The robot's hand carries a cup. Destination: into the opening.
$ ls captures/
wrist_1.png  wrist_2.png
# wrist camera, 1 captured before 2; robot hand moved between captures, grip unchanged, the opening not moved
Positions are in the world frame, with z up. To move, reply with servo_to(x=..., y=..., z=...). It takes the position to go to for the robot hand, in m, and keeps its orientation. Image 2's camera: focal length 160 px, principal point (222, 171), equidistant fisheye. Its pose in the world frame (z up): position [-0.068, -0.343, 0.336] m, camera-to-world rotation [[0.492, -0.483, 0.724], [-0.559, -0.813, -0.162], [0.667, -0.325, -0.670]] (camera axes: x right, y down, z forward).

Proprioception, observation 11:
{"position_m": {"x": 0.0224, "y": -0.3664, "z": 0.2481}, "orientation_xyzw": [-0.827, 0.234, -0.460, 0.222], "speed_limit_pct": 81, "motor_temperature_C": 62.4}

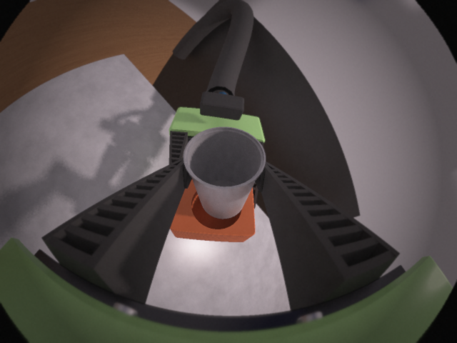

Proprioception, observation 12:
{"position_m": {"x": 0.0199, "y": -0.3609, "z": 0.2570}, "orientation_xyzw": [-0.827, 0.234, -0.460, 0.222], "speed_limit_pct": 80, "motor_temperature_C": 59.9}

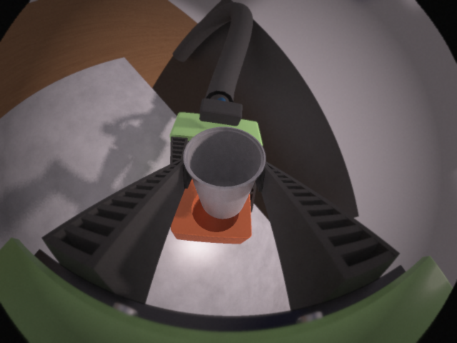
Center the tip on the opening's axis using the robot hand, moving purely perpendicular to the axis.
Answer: servo_to(x=0.0123, y=-0.3610, z=0.2549)

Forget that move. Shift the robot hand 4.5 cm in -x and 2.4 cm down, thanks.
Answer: servo_to(x=-0.0251, y=-0.3609, z=0.2330)

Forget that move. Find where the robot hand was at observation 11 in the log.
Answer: {"x": 0.0224, "y": -0.3664, "z": 0.2481}
